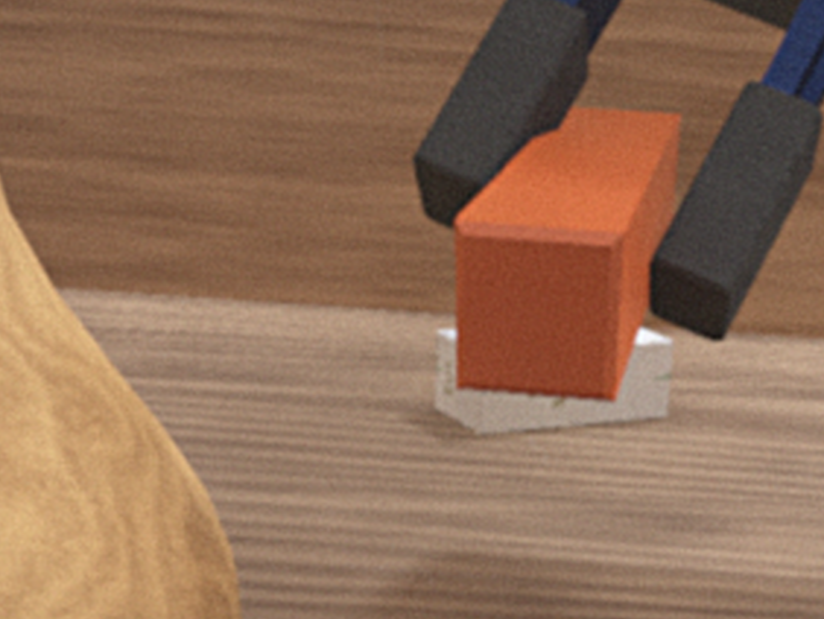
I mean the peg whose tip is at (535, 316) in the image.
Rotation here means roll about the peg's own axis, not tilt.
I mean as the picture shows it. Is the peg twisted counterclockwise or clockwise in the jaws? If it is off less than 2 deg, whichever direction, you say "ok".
Counterclockwise
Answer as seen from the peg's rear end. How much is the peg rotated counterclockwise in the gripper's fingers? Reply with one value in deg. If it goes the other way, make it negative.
-15
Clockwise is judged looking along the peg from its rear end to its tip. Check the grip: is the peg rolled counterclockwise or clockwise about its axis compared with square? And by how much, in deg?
15 deg clockwise
